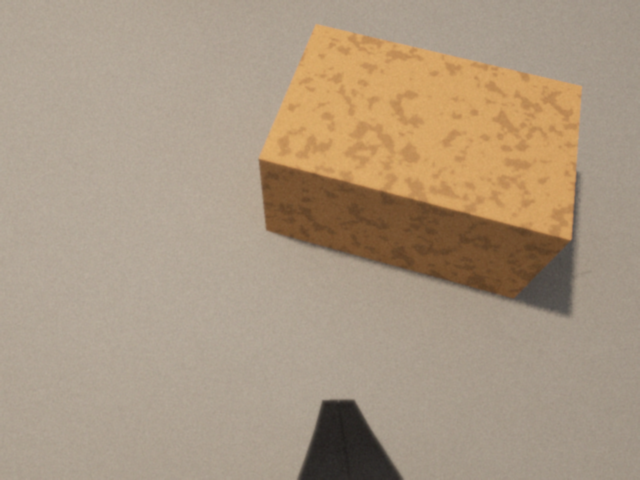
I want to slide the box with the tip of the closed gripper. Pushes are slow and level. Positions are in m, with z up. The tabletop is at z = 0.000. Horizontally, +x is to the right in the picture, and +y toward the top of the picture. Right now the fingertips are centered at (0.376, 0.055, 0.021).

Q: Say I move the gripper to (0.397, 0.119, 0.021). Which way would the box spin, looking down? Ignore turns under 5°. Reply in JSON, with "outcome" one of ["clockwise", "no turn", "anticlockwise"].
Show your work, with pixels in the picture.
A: The push goes from (337, 420) to (403, 199).
In the picture, it goes mostly up.
The center of mass is at (415, 162).
The push's line passes through the center of mass.
Pushing up, through the center of mass, slides it with almost no turn.
Answer: {"outcome": "no turn"}

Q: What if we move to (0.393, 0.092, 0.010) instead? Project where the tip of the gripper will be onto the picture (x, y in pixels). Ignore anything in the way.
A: (389, 297)
